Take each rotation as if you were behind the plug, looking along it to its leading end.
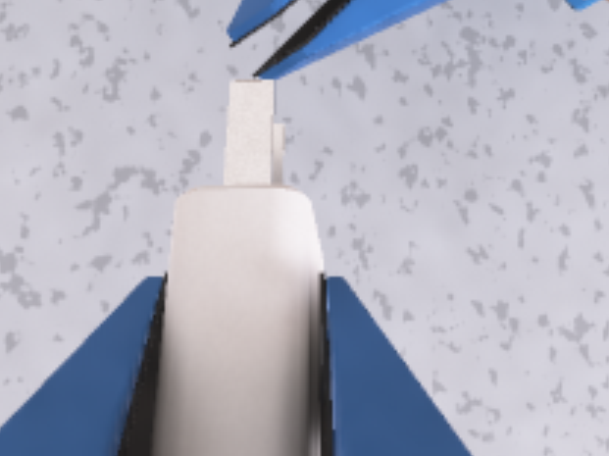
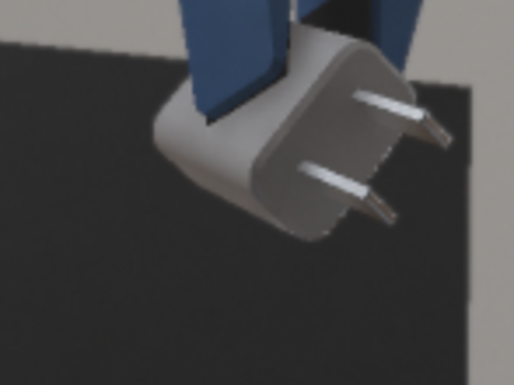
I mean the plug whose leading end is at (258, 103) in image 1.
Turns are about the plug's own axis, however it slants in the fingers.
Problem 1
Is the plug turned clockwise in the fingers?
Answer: No
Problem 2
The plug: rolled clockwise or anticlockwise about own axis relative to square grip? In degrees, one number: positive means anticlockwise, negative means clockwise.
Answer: 6
